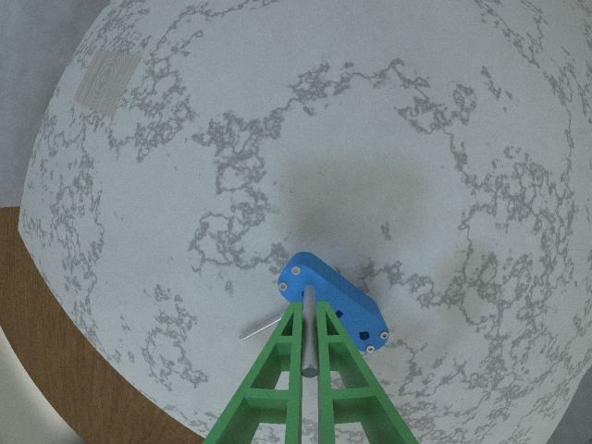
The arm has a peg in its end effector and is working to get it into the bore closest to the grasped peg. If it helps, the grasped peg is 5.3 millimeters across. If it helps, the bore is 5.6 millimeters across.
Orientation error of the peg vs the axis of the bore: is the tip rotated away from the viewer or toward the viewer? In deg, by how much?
toward, 1°
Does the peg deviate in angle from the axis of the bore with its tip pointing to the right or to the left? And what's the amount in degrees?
left, 5°
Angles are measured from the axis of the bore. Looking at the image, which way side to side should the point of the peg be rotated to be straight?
Right
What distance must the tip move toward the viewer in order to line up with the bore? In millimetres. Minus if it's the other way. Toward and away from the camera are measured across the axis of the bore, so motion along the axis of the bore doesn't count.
-7
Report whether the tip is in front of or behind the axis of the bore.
in front
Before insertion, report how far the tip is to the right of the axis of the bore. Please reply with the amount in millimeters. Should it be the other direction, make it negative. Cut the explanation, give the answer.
1
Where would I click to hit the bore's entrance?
[306, 294]
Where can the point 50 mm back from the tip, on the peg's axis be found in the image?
[309, 345]
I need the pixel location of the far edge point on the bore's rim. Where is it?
[305, 298]
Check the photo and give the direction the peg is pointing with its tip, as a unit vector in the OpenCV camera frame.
[0.03, -0.12, 0.99]
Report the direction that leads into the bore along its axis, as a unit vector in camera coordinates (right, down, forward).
[0.11, -0.09, 0.99]
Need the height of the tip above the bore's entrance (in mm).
9 mm
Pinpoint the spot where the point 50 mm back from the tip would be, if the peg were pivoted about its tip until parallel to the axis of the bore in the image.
[296, 341]
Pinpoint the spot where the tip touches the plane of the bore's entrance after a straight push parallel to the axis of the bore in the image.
[310, 283]
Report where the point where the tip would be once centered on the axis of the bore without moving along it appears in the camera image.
[305, 300]
